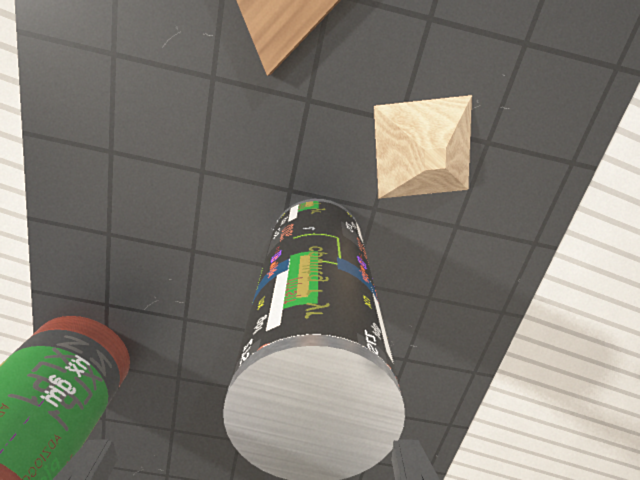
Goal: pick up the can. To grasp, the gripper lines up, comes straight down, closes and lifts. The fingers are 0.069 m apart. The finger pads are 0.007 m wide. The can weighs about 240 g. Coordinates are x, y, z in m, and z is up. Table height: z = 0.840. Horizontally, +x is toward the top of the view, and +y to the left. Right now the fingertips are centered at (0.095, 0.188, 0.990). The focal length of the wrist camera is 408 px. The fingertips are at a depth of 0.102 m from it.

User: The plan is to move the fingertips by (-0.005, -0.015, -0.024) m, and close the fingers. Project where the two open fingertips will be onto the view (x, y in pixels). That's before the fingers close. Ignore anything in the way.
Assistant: (204, 394) and (428, 394)

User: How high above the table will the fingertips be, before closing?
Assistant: 0.126 m

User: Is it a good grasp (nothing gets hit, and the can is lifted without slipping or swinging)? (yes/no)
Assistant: yes

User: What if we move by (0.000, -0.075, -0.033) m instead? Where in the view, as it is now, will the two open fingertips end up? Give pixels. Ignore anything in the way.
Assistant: (394, 360) and (605, 360)
